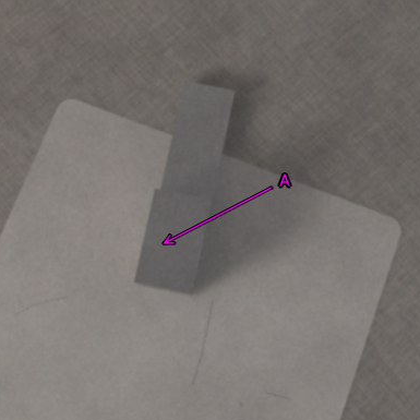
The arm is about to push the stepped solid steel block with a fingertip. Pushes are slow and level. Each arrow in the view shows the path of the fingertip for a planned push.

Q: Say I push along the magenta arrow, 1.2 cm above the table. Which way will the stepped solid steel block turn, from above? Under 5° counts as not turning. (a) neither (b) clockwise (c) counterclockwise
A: b
